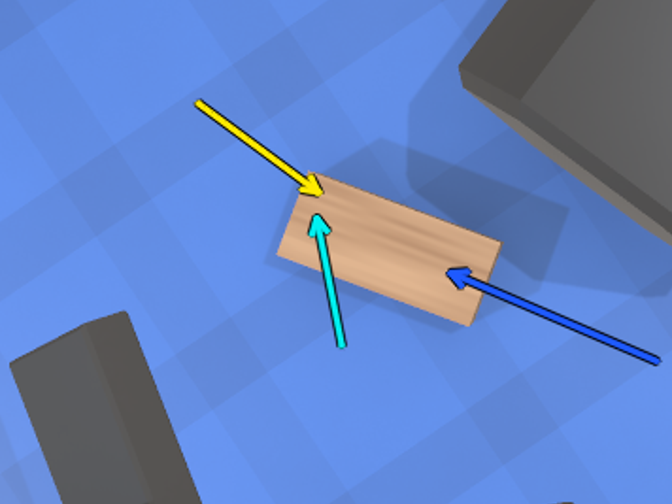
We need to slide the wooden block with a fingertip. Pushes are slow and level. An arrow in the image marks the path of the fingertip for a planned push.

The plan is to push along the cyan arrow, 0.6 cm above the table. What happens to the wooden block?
It slides, and turns clockwise by about 30° (seen from above).
